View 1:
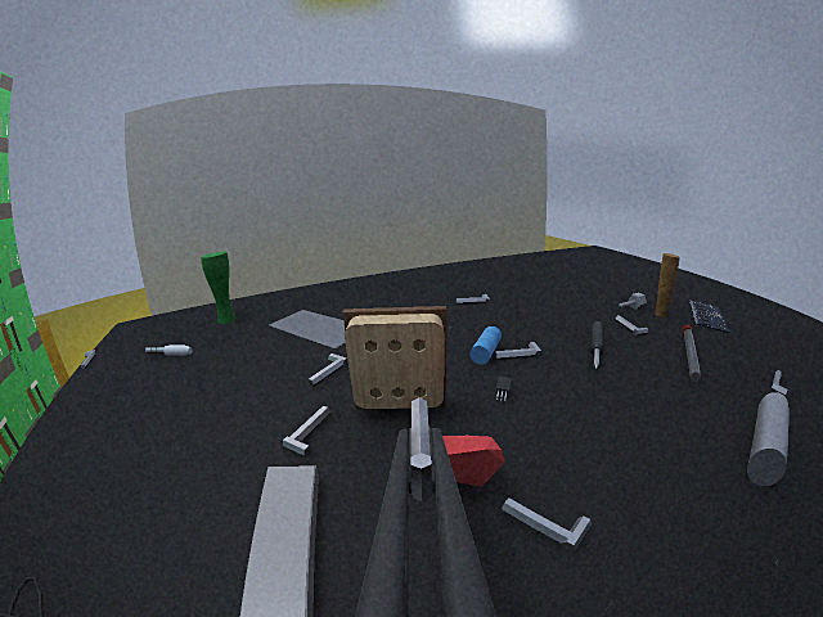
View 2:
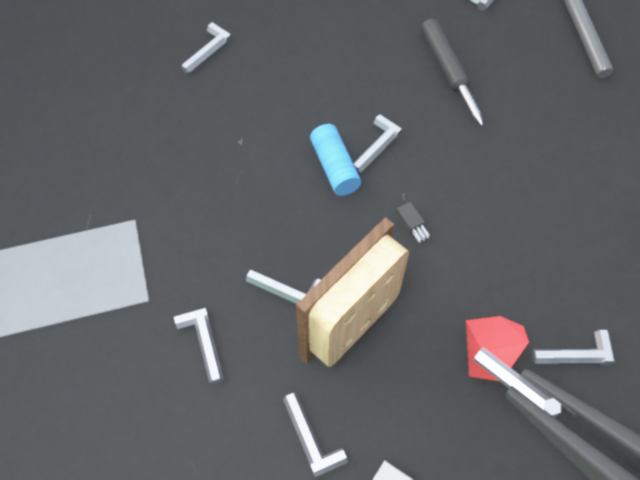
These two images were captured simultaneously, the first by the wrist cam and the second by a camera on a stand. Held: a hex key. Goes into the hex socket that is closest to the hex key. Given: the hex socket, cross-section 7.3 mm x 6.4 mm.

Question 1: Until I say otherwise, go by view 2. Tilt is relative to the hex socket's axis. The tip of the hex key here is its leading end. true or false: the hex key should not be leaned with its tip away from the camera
true

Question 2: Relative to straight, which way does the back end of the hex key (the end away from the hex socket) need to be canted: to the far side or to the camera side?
Far side

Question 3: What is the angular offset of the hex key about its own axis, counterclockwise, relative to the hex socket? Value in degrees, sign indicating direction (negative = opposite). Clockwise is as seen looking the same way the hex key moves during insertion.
0
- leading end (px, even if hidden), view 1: [419, 404]
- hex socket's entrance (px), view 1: [419, 345]
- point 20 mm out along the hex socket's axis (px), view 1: [419, 365]
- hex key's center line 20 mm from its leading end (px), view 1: [420, 436]
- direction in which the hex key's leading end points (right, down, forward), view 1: [0.00, -0.31, 0.95]
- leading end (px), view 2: [477, 353]
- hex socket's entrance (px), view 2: [388, 279]
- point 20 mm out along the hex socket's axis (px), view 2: [423, 307]
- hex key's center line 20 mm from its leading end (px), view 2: [518, 384]
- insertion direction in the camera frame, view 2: [-0.73, -0.60, 0.32]
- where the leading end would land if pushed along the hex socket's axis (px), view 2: [387, 280]
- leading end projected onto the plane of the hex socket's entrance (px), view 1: [417, 346]

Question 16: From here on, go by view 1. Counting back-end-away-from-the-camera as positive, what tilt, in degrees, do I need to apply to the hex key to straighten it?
3 degrees

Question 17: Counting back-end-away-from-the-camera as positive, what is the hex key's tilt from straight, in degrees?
-3 degrees
